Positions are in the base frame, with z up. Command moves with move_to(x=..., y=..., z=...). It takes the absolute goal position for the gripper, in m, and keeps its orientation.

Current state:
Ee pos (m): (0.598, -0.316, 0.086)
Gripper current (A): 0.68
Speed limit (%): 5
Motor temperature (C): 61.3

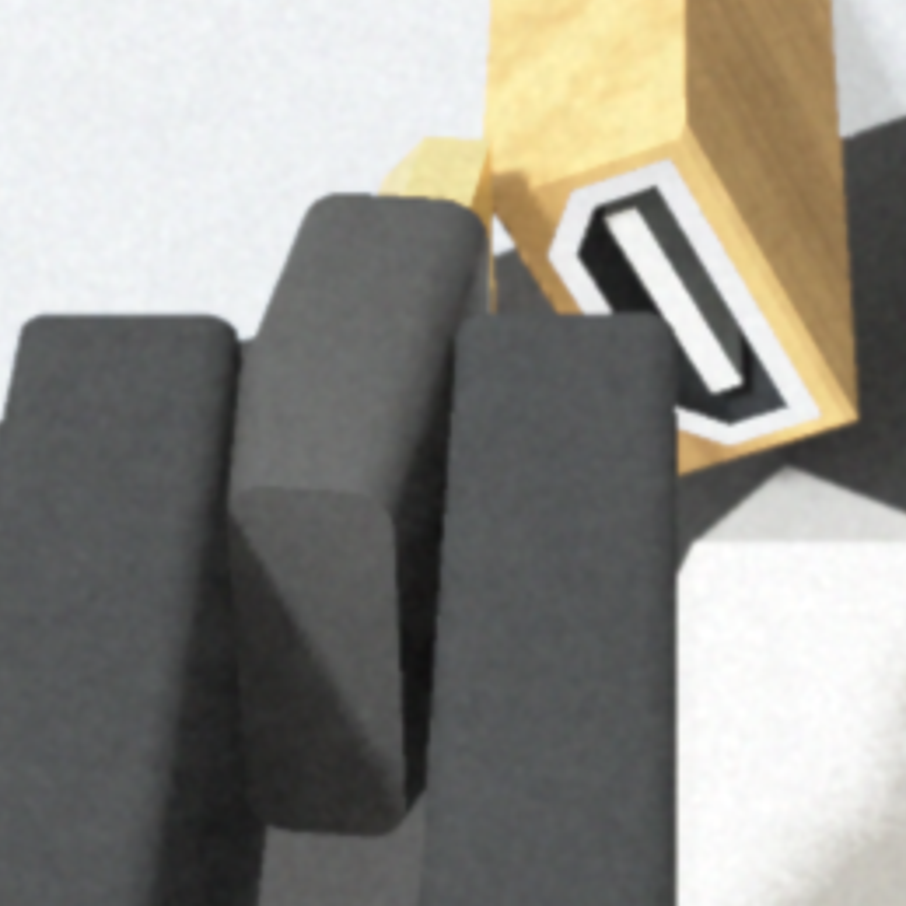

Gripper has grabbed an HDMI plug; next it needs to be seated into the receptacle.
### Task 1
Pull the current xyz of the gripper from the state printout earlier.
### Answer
(0.598, -0.316, 0.086)
